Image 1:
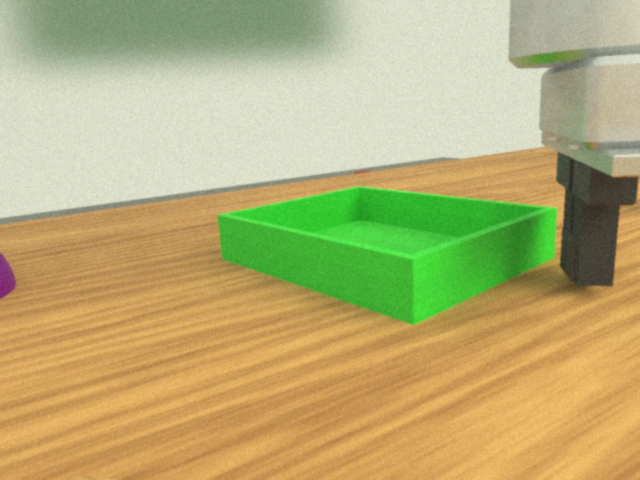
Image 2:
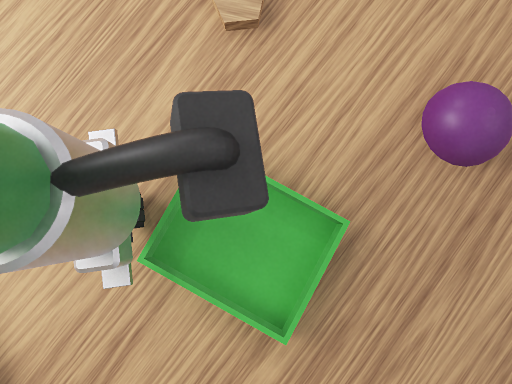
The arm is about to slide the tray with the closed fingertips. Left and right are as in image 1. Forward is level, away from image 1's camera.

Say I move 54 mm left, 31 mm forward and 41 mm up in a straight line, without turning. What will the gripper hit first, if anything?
The tray
